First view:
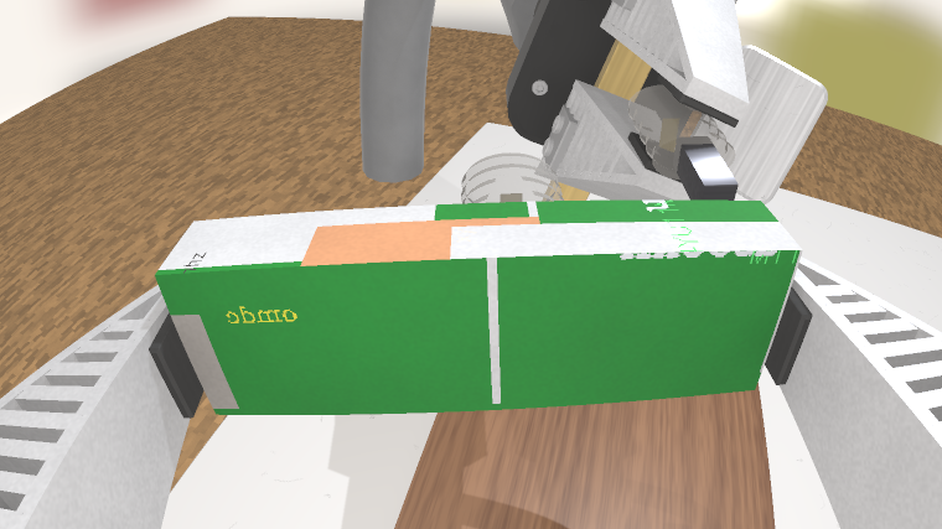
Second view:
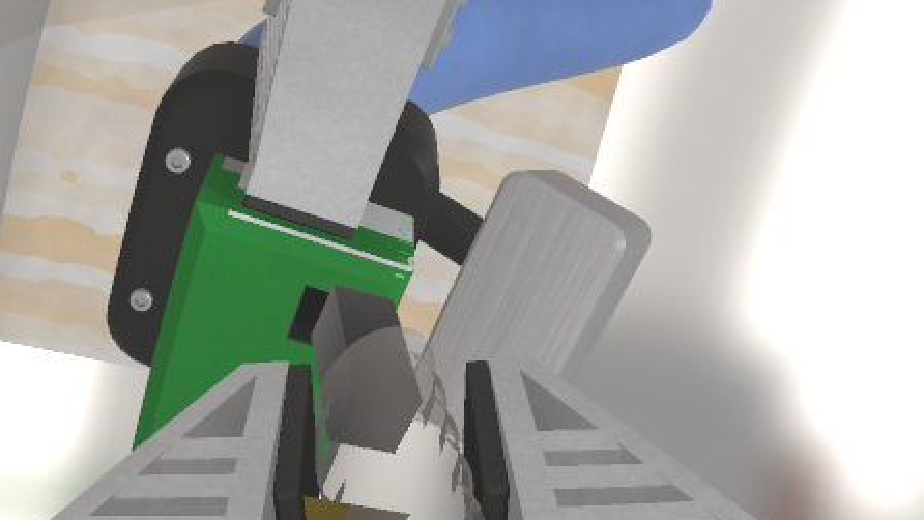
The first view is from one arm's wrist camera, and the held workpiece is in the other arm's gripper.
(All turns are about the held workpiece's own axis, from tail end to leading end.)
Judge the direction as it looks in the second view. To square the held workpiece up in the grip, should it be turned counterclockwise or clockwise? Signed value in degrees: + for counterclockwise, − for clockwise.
24

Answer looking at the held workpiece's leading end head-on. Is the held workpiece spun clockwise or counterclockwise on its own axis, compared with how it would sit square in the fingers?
Counterclockwise

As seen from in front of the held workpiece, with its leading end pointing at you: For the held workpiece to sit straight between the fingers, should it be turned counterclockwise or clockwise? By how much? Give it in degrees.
24 degrees clockwise
